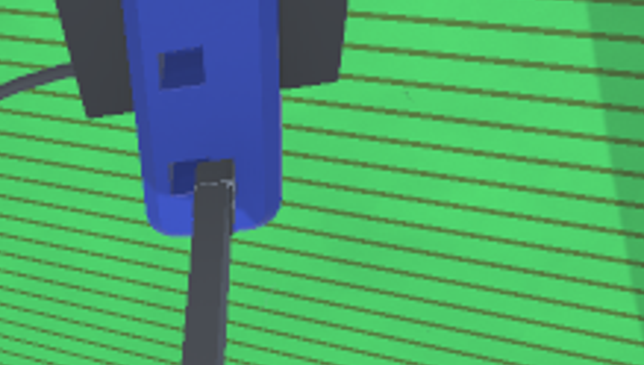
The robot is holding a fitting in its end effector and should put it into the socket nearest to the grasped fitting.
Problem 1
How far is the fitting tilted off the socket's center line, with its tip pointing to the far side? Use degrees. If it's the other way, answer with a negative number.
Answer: 1
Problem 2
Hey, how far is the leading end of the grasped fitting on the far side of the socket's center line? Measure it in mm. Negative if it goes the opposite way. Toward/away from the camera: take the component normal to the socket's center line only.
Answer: -1
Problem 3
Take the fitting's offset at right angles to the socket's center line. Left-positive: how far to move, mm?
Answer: 4 mm
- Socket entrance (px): [190, 177]
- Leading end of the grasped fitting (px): [216, 174]
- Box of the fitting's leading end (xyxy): [196, 156, 236, 191]
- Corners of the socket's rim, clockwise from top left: [167, 164], [209, 158], [212, 191], [170, 196]
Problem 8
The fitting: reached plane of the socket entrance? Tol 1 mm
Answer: Yes
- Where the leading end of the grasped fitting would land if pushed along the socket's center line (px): [216, 173]
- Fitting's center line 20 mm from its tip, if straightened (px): [210, 260]
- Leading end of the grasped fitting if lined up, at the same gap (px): [189, 178]
